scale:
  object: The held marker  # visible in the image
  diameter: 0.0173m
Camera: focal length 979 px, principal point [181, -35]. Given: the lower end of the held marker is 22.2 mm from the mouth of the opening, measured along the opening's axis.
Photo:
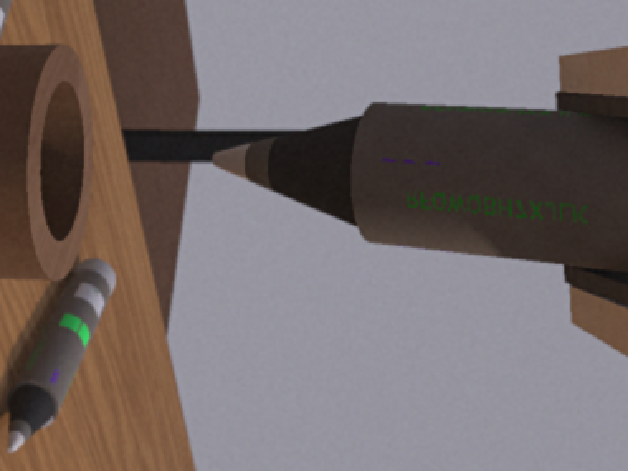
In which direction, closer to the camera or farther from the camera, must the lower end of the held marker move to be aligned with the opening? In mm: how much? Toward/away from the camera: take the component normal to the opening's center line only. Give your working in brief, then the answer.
Leading end at [215, 159], opening at [63, 159]
Gap along the axis ≈ 22.2 mm
Pushed straight in, it lands at [58, 158]
Its miss has a component of 5.1 px closer to the camera
Scale that way ≈ 1.98 px/mm
Offset = 5.1 / 1.98 = 2.6 mm
Answer: farther, 2.6 mm

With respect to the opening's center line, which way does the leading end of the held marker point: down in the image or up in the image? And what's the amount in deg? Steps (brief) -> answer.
Leading end at [215, 159]
30 mm back along its center line: [433, 176]
If it were straight, that would be at [440, 161]
The difference has a component of 14.4 px down in the image
At about 8.05 px/mm, that's 14.4 / 8.05 = 1.8 mm
Its back end leans asin(1.8 / 30) = 3° that way, so its leading end points up in the image
Answer: up, 3°

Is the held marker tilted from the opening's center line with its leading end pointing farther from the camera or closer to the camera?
farther
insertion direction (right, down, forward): [-0.99, 0.02, 0.16]
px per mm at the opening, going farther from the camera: 1.9
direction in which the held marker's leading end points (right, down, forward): [-0.87, 0.03, 0.49]
